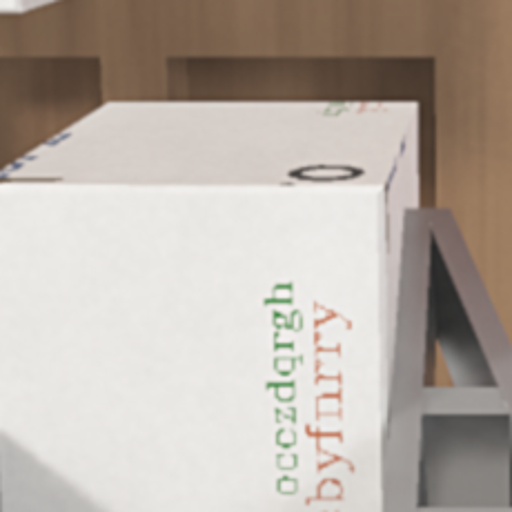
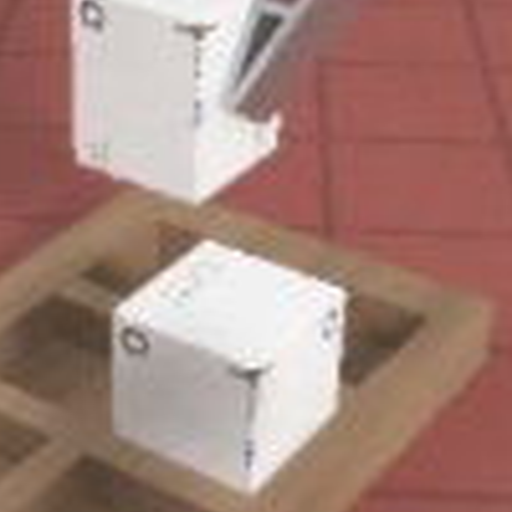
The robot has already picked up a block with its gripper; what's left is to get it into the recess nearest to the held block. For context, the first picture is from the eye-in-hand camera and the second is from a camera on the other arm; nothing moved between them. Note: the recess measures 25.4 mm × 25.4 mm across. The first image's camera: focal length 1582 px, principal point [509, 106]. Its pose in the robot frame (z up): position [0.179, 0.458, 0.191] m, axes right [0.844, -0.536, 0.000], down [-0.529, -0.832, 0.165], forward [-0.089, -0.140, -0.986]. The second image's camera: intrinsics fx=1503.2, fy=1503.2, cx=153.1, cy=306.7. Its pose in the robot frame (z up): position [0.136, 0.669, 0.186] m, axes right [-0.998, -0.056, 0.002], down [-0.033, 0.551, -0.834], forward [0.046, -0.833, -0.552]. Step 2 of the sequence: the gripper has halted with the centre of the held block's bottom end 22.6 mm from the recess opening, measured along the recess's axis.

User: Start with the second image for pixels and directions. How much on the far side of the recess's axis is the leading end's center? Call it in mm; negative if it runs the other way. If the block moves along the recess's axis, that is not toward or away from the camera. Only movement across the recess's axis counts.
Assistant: 0.2

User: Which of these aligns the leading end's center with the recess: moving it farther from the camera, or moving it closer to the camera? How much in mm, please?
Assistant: 0.2 mm closer

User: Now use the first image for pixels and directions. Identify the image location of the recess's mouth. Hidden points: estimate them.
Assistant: [303, 188]

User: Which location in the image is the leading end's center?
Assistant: [268, 250]

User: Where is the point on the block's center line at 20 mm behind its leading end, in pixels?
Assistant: [222, 324]

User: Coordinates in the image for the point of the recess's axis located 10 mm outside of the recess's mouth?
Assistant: [289, 212]

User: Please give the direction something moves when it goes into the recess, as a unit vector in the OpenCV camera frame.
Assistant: [0.00, -0.17, 0.99]

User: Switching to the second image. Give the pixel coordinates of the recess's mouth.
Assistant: [175, 268]

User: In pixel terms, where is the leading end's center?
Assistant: [177, 156]

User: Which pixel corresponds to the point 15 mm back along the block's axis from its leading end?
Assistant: [178, 75]

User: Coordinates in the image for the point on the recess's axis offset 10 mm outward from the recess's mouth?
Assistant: [175, 220]

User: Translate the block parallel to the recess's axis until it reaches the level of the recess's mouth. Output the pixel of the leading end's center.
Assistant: [175, 268]

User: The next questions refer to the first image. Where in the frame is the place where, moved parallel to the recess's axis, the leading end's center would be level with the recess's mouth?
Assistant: [303, 190]
